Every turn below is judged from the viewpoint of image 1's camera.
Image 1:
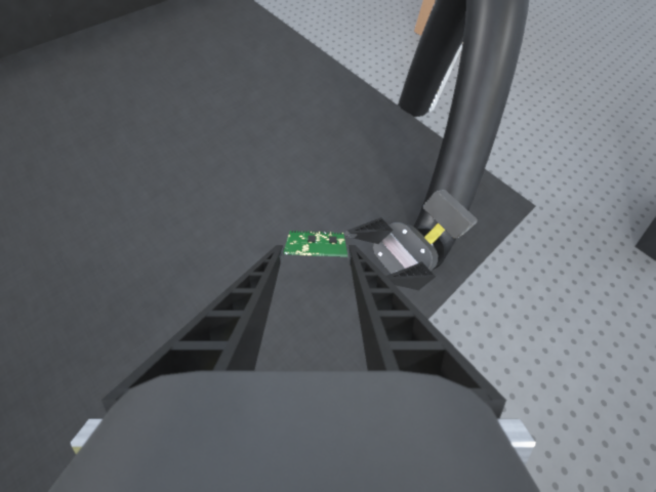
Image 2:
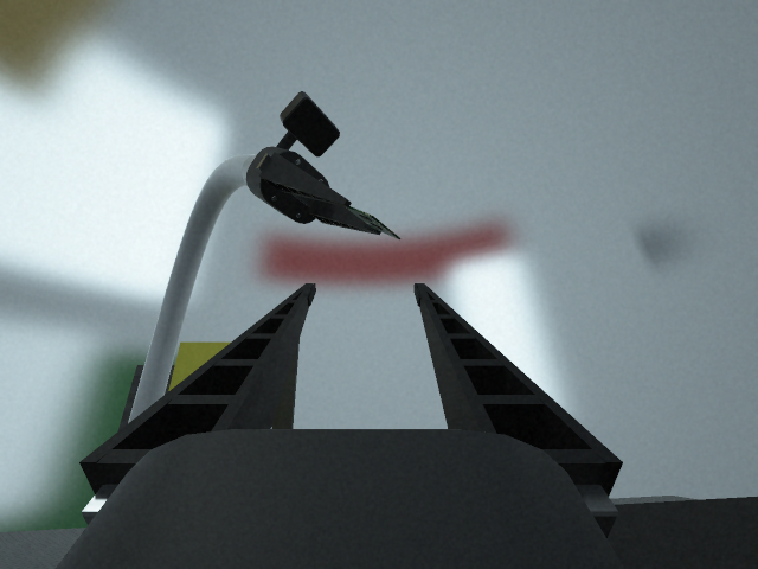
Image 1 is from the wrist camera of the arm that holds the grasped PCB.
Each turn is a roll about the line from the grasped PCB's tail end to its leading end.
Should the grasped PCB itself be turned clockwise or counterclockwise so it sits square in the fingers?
Counterclockwise
